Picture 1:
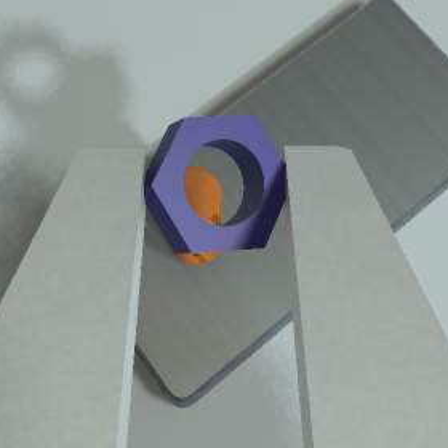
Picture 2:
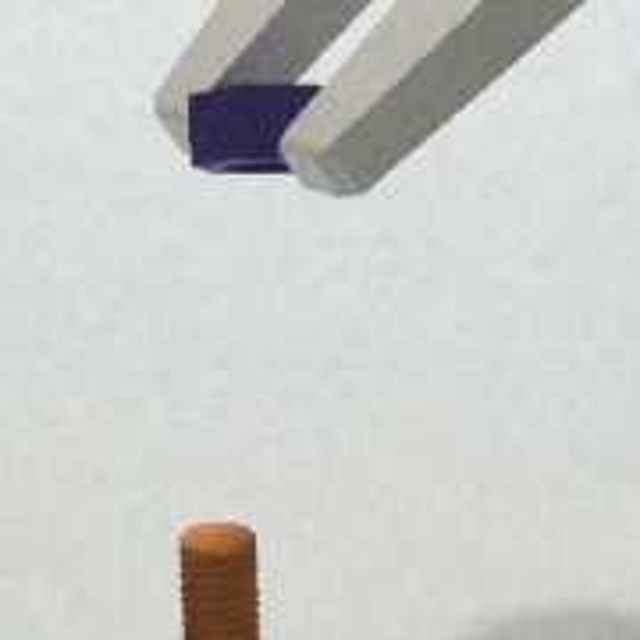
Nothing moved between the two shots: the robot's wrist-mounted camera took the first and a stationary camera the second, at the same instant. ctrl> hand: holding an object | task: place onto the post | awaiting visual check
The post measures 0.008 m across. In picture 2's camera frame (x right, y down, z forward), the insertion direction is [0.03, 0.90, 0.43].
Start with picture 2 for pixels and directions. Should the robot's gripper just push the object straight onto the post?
No. Tilt the object's upper end 20.5 deg nearer to the camera, pivoting on its lower end. Shift the object 6.1 mm to the left and 7.2 mm nearer to the camera. Then guide it straight on.
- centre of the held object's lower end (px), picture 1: x=205, y=187
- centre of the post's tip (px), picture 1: x=192, y=194
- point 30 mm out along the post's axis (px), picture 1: x=187, y=117
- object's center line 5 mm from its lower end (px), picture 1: x=219, y=183
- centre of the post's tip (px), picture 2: x=217, y=535
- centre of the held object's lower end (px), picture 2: x=266, y=167
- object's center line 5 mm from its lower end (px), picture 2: x=265, y=113
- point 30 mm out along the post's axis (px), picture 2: x=204, y=235
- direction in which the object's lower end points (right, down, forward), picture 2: [0.04, 1.00, 0.09]
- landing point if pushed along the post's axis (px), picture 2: x=277, y=506
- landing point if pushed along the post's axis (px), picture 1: x=208, y=264
